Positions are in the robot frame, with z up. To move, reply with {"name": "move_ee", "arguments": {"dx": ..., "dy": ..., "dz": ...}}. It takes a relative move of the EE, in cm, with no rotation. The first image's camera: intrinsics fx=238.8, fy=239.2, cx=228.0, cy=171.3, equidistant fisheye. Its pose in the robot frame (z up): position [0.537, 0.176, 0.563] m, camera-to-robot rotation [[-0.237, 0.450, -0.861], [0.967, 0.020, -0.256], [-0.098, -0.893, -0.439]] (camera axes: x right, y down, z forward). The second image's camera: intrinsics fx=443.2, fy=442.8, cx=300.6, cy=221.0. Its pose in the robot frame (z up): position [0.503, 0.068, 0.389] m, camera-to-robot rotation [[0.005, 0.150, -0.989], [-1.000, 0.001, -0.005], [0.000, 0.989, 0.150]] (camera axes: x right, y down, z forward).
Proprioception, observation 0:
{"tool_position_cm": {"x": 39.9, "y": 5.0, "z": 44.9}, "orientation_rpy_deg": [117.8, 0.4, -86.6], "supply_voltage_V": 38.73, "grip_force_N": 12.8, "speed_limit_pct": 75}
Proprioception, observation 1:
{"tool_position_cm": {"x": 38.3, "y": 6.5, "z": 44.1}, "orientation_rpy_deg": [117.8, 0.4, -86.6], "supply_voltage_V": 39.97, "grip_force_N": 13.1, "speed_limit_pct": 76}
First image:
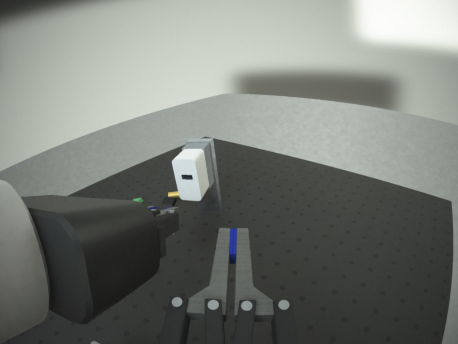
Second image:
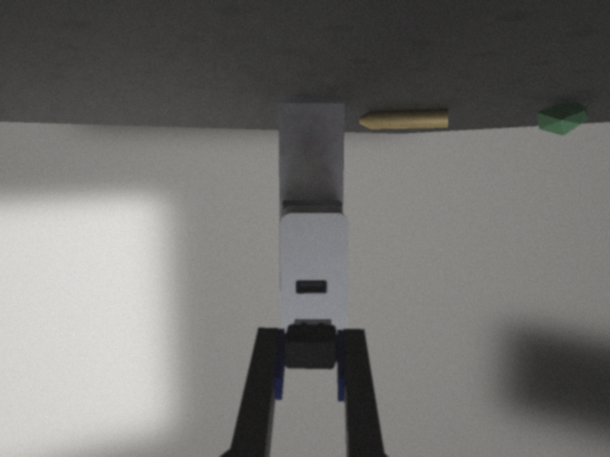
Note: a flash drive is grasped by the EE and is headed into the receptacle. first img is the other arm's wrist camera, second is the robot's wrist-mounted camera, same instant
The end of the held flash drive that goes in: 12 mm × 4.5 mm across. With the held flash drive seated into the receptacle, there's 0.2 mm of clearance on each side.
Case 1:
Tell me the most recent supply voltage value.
39.97 V
